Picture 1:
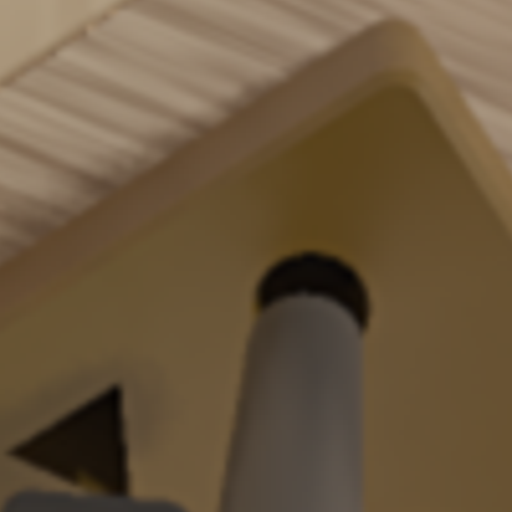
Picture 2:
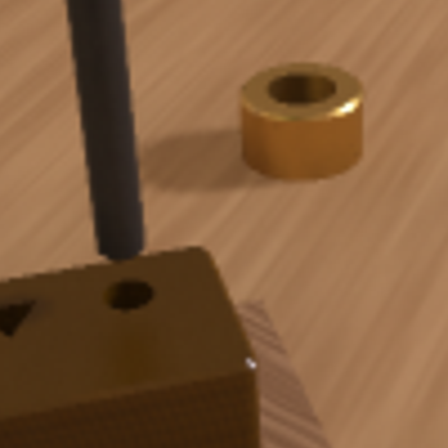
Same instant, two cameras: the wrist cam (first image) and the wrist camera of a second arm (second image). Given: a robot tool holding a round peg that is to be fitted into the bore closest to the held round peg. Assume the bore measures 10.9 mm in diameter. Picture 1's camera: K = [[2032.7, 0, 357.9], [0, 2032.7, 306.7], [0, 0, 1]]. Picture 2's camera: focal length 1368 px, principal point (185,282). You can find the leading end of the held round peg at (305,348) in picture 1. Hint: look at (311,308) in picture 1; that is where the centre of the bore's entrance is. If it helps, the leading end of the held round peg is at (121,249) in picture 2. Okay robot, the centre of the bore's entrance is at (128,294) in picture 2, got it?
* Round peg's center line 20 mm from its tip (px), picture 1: (298,430)
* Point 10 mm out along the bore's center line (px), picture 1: (308,342)
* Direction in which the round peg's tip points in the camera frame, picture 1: [0.00, -0.29, 0.96]
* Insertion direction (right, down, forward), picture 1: [0.00, -0.29, 0.96]
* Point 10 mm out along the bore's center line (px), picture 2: (123,254)
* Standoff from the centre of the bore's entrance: 11.2 mm
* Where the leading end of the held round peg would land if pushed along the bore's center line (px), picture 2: (126,295)
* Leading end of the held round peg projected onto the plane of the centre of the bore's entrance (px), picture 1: (308,310)
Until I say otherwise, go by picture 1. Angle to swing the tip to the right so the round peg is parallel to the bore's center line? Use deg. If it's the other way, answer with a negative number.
0
